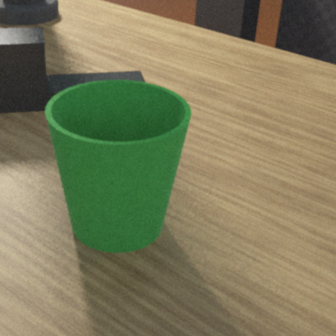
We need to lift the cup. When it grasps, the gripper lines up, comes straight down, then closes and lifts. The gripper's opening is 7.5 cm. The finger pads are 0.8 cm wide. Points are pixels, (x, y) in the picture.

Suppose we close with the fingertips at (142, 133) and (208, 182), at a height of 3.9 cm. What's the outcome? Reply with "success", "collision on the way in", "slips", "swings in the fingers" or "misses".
slips
